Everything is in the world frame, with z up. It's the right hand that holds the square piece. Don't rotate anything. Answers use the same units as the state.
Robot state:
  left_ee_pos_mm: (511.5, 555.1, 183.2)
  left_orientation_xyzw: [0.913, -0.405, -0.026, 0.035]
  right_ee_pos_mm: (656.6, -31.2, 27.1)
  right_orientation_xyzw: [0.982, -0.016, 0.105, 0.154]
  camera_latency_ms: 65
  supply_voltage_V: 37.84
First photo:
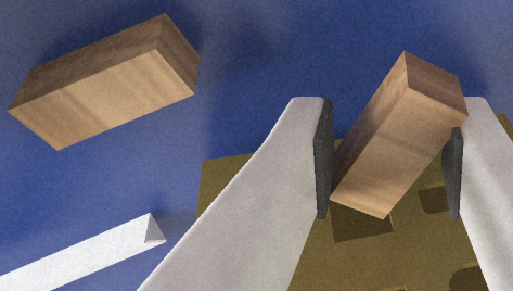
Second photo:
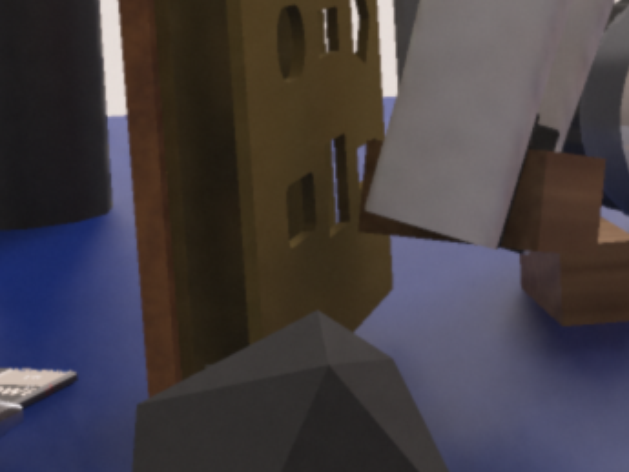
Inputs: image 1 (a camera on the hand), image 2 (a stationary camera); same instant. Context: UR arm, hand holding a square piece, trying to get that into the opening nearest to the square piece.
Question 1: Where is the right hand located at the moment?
(656.6, -31.2, 27.1)

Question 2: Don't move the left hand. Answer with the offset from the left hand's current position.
(0.0, 0.0, 0.0)
